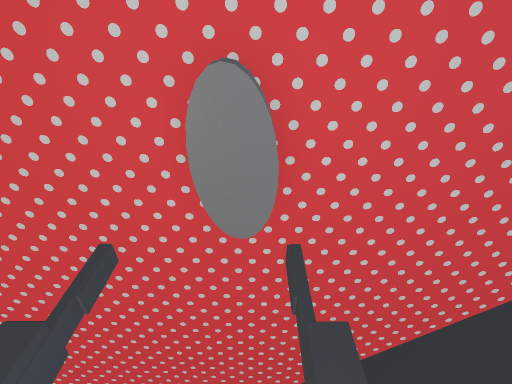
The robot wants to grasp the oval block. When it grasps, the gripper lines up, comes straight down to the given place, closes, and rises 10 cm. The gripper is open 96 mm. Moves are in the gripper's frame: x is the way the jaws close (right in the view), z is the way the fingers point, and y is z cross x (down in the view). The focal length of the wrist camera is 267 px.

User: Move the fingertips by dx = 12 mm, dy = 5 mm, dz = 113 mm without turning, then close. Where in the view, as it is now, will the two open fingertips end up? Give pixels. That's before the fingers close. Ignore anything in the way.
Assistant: (183, 166) and (286, 166)

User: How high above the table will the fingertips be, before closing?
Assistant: 32 mm

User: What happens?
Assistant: The fingers miss it, and close on air.
